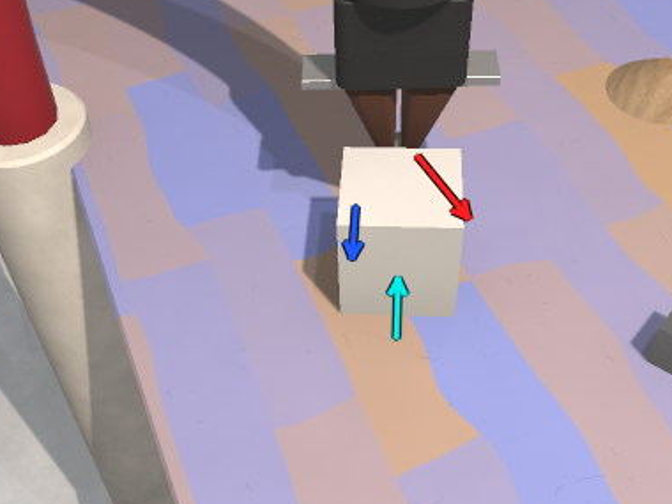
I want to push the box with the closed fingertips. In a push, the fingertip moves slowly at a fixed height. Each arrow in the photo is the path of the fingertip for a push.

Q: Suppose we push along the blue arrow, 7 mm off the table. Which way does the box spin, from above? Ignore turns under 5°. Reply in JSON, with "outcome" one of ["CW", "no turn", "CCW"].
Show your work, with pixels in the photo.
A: The push goes from (355, 207) to (352, 257).
In the photo, it goes mostly down.
The center of mass is at (399, 232). Projected to the push's height, it's at (398, 266).
The push's line passes left of the center of mass.
Pushing down, left of the center of mass, turns it counterclockwise.
Answer: {"outcome": "CCW"}
